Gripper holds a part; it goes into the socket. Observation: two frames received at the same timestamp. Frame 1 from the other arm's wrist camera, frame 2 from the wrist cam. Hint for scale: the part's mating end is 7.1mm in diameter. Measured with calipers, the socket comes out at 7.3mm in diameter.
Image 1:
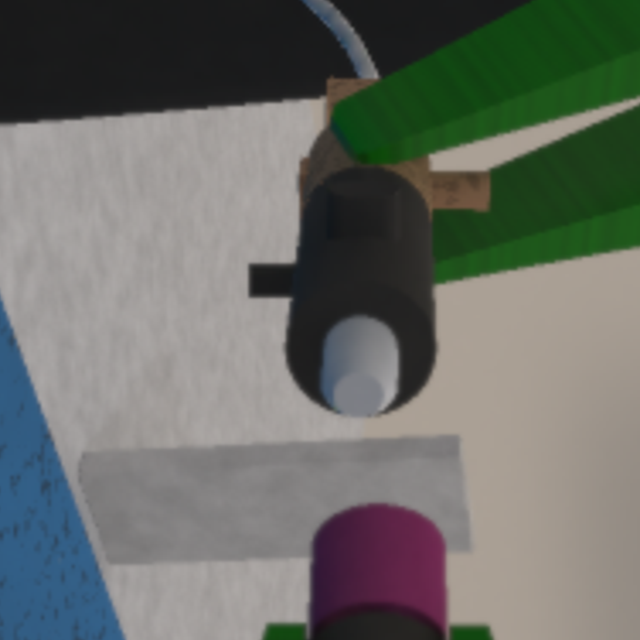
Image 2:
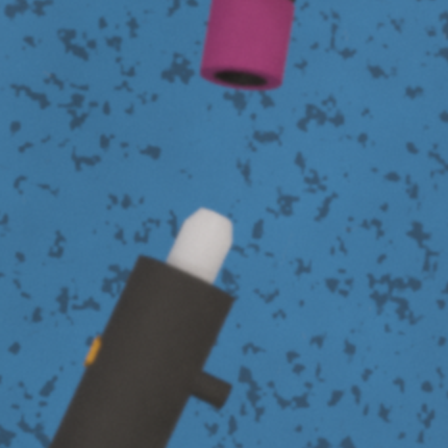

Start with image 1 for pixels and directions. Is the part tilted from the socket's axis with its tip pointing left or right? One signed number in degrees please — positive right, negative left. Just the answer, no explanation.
-1

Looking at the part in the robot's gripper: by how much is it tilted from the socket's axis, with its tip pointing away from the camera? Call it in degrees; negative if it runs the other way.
-16

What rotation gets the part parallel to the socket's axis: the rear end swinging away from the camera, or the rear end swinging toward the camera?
toward
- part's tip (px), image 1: (358, 395)
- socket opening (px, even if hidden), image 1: (378, 549)
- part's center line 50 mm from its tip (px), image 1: (367, 194)
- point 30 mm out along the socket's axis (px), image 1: (380, 314)
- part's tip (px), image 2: (215, 216)
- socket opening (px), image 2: (240, 78)
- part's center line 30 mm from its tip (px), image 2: (123, 413)
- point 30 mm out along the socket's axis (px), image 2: (204, 296)
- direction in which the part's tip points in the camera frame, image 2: [0.43, -0.91, 0.01]
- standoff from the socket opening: 18.7 mm
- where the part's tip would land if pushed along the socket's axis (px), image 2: (238, 82)
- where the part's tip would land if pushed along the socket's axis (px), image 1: (355, 549)

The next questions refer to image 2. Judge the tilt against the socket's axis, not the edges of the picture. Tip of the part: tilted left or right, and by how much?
Right by 16°

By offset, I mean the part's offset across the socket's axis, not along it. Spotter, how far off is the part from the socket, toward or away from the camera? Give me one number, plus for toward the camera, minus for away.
-1.9 mm
